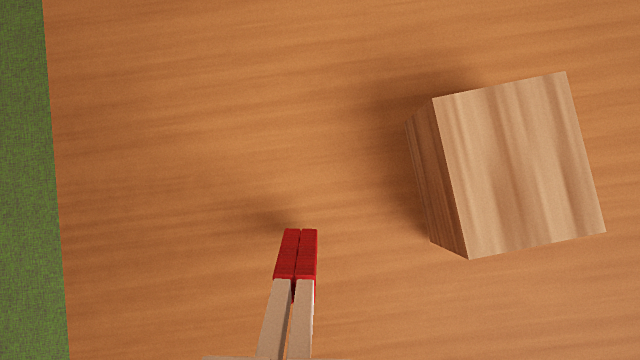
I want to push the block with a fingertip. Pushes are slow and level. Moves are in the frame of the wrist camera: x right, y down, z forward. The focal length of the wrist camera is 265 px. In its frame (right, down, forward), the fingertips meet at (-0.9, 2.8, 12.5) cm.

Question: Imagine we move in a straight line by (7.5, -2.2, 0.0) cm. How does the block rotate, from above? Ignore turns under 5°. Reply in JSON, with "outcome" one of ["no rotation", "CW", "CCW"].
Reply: {"outcome": "CCW"}

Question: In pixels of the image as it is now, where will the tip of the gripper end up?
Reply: (460, 193)

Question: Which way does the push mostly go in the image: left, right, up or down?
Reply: right
